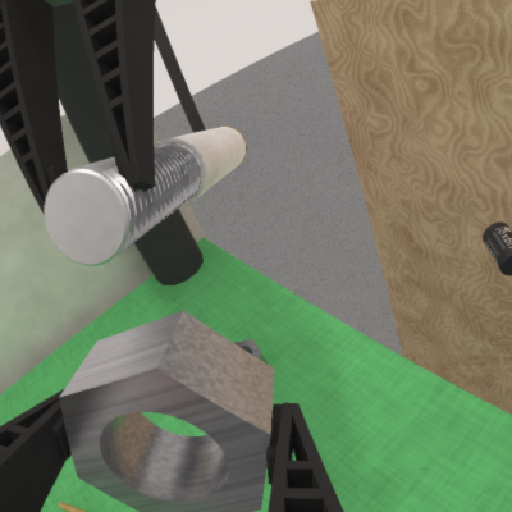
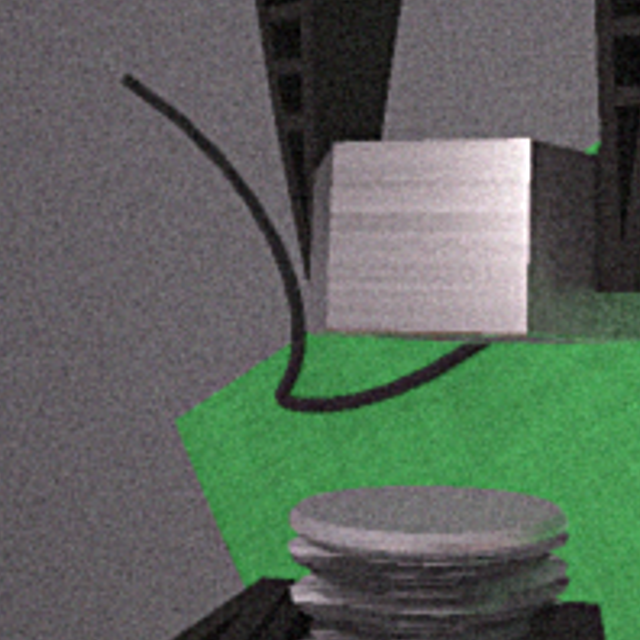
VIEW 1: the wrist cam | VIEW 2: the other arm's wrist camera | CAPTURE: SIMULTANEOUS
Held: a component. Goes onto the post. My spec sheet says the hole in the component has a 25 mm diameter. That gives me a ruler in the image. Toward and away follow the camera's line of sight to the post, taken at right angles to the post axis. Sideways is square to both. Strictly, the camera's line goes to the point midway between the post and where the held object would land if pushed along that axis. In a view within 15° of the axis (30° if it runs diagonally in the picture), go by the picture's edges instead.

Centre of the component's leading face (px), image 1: [183, 396]
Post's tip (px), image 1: [83, 219]
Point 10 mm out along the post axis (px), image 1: [62, 230]
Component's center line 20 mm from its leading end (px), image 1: [163, 460]
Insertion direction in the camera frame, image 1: [-0.02, -0.23, 0.97]
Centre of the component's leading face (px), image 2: [476, 339]
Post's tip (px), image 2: [427, 507]
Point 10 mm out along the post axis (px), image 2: [426, 387]
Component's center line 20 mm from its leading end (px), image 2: [479, 174]
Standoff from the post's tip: 12.4 mm
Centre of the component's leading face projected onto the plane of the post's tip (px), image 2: [476, 441]
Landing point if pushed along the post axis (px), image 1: [195, 367]
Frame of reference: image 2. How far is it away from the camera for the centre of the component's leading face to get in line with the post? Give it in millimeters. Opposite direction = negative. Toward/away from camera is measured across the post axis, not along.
-43.8
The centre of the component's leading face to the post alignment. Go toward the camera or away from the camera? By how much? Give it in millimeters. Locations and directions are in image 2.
Toward, 43.8 mm
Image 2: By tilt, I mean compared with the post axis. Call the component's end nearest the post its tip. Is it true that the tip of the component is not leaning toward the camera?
No
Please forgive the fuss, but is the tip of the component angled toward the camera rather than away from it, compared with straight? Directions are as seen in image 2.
Yes
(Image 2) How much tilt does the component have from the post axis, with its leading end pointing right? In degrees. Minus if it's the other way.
0
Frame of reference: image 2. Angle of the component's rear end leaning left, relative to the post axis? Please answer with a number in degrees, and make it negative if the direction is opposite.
0
